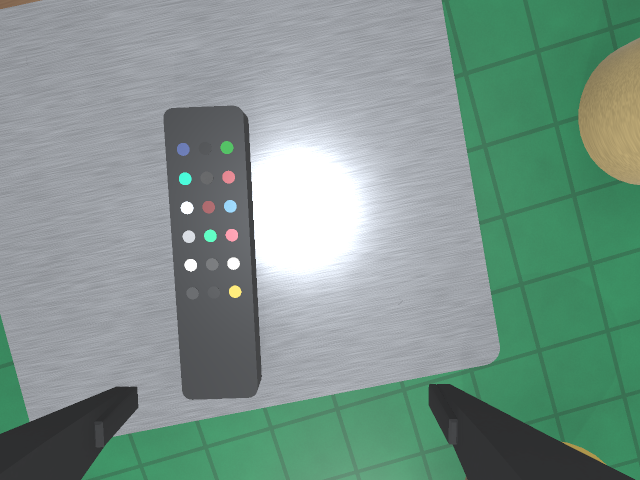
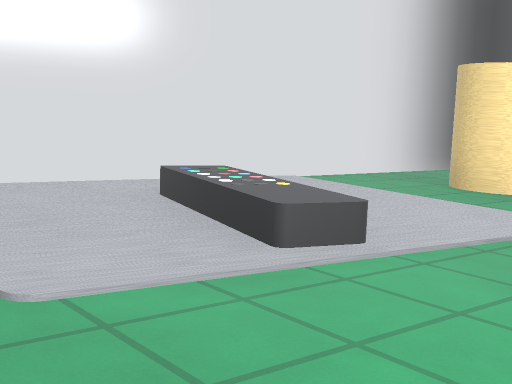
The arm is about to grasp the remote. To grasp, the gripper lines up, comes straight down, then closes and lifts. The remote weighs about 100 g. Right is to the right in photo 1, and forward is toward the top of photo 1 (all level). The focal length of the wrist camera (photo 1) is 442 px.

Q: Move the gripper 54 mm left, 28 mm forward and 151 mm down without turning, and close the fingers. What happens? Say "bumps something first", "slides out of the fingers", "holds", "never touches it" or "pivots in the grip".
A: holds

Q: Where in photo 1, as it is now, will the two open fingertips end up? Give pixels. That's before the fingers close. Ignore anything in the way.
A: (150, 236) and (275, 235)

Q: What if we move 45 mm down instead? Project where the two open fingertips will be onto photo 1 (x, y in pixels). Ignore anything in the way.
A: (191, 339) and (397, 338)

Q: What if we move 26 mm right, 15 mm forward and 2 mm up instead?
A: (237, 342) and (538, 339)

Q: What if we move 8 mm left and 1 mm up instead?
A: (105, 398) and (397, 395)

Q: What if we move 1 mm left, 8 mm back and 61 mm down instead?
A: (200, 346) and (386, 345)

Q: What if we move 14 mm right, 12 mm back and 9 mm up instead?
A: (184, 463) and (495, 461)

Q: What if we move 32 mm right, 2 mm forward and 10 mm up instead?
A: (262, 407) and (580, 404)

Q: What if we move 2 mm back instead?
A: (138, 404) and (428, 402)
